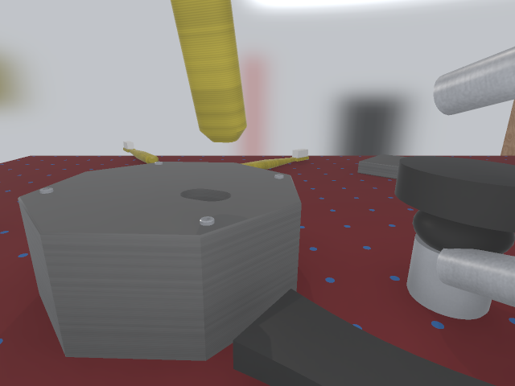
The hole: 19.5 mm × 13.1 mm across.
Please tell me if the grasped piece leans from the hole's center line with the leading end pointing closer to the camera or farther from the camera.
farther
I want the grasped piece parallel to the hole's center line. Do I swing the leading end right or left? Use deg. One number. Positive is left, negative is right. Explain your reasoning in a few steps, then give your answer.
Leading end at (225, 138)
30 mm back along its center line: (206, 36)
If it were straight, that would be at (223, 37)
The difference has a component of 16.6 px left
At about 3.55 px/mm, that's 16.6 / 3.55 = 4.7 mm
Its rear end leans asin(4.7 / 30) = 9° that way, so its leading end points right
So: +9
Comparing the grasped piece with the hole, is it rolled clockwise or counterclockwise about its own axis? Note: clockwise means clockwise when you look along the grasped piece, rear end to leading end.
counterclockwise
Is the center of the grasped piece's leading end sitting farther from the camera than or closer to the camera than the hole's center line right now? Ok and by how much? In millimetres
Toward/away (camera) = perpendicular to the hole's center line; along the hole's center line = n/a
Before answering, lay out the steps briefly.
Leading end at (225, 138), hole at (205, 194)
Gap along the axis ≈ 20.9 mm
Pushed straight in, it lands at (226, 199)
Its miss has a component of 5.6 px closer to the camera
Scale that way ≈ 0.84 px/mm
Offset = 5.6 / 0.84 = 6.7 mm
So: closer, 6.7 mm
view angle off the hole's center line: 73 degrees
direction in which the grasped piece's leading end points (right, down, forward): [0.10, 0.83, 0.55]
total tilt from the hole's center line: 19 degrees
